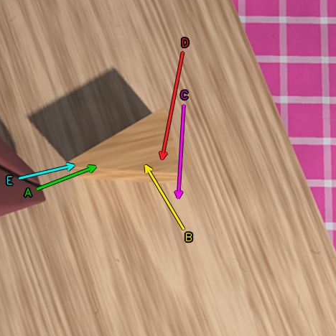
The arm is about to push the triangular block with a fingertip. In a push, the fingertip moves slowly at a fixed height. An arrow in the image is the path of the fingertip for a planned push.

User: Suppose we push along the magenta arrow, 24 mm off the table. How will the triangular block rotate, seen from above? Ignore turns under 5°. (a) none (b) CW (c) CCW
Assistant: b
